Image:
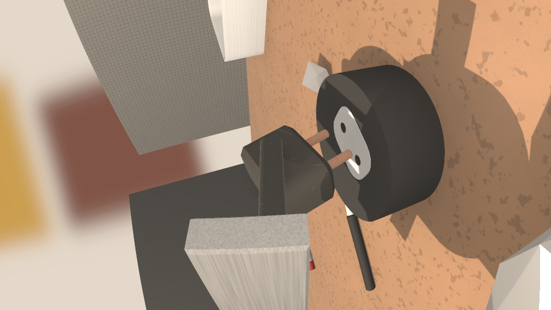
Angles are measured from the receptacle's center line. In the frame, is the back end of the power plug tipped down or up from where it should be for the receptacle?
down
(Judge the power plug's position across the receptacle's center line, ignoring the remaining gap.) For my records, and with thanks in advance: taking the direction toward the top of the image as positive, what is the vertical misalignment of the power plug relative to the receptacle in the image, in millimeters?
+2.2 mm
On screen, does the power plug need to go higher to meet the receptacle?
No
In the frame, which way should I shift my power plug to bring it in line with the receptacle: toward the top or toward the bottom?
bottom
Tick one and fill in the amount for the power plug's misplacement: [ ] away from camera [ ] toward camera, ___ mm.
Toward camera, 4.9 mm
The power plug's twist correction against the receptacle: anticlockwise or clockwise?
The twist correction is clockwise.
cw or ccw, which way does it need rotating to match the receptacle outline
cw
